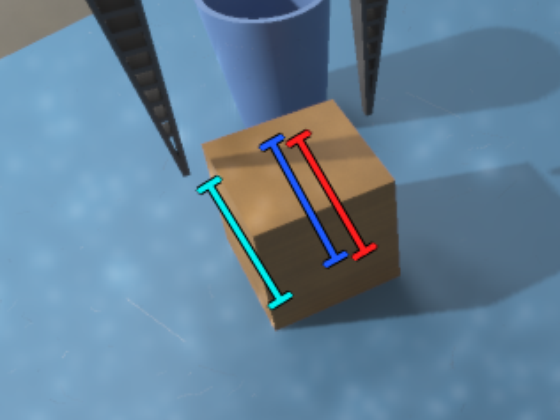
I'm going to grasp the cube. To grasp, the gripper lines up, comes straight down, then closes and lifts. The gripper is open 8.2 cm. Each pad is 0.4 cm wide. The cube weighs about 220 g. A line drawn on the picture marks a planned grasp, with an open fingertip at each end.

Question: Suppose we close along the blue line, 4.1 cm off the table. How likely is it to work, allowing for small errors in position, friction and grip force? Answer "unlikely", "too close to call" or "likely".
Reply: likely
